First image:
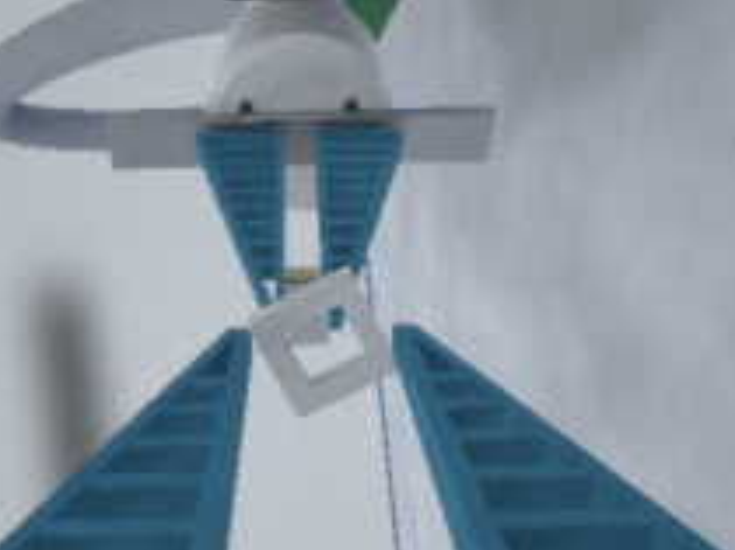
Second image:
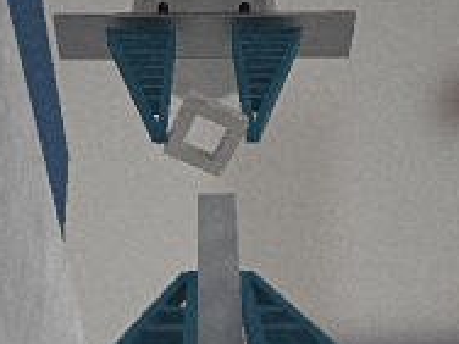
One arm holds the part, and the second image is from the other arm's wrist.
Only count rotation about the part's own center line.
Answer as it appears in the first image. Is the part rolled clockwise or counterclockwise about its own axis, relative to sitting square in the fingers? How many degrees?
counterclockwise, 26 degrees

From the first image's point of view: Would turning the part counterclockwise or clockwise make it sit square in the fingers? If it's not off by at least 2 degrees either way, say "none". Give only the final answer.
clockwise

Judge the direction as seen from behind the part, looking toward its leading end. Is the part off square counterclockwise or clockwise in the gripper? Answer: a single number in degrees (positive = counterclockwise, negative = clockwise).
26

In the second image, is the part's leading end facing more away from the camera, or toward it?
toward
